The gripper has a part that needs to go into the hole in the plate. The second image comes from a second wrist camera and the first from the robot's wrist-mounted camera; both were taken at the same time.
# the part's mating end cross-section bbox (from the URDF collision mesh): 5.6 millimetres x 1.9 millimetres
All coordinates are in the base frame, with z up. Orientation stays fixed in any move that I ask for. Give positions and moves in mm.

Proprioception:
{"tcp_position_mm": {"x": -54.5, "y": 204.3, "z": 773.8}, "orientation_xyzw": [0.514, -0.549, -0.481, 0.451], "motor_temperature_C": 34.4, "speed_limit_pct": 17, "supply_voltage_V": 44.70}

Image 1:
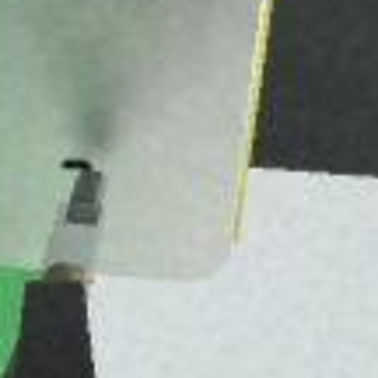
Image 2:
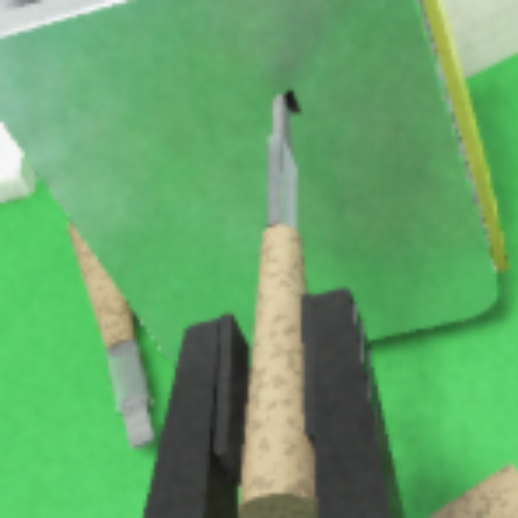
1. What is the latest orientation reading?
[0.514, -0.549, -0.481, 0.451]
